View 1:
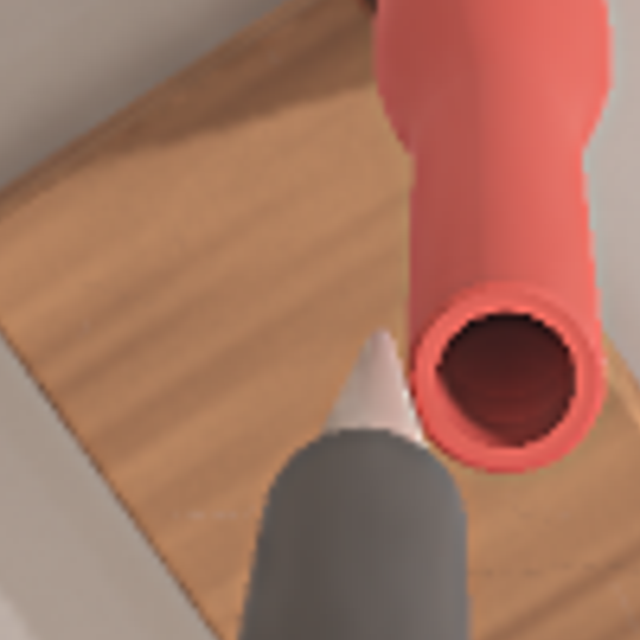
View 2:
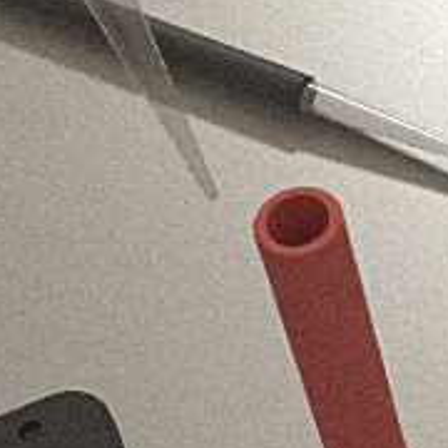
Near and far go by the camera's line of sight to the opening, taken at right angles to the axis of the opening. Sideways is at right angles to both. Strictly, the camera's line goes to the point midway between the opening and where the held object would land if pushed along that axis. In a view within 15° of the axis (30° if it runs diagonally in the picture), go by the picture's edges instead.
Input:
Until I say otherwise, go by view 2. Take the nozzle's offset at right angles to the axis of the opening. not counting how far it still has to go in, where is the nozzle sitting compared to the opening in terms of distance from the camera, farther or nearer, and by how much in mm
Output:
nearer, 1.6 mm
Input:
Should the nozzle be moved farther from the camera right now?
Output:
Yes
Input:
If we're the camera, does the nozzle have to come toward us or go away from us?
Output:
away from us
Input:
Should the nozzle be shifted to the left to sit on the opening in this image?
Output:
No
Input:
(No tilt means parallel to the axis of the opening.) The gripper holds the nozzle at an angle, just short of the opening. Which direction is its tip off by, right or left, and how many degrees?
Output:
Right, 5.5 degrees
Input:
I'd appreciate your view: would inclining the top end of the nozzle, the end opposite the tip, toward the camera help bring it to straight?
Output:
Yes
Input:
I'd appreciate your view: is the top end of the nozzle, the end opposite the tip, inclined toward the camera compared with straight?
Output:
No
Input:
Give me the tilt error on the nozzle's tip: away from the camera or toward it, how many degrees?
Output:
Toward the camera, 4.7°
